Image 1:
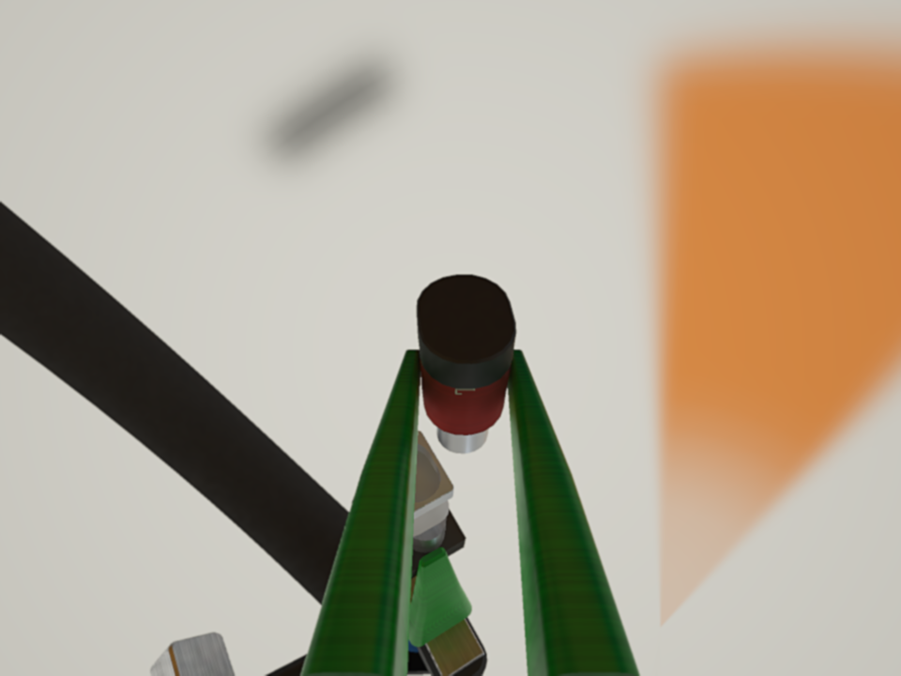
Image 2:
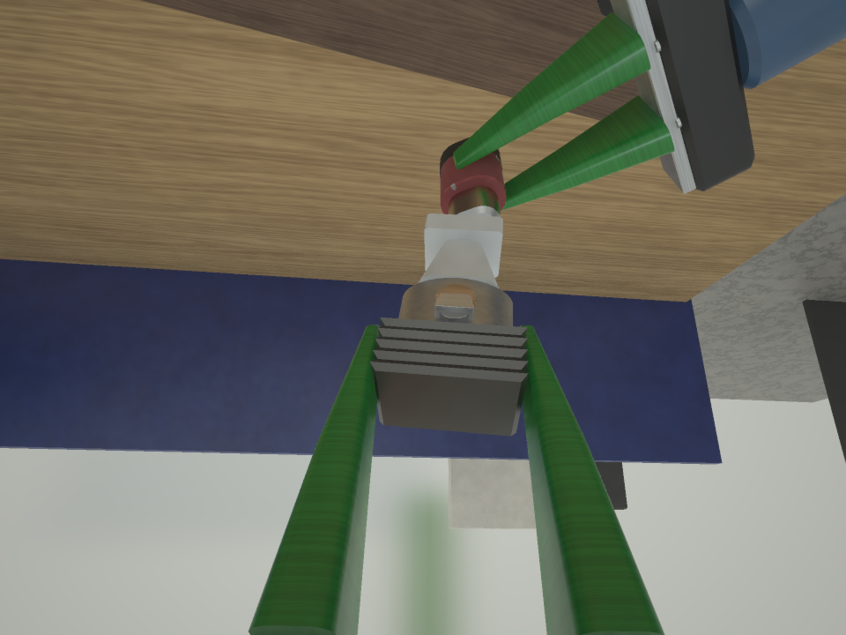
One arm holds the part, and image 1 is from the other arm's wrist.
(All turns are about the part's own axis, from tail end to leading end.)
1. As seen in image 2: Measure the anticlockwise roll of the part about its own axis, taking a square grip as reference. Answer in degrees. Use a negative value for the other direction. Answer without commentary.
0
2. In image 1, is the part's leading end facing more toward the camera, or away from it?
toward
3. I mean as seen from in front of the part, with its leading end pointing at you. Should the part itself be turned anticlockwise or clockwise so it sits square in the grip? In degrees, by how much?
0 degrees
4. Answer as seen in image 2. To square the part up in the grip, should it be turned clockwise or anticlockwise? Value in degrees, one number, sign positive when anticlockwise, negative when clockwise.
0
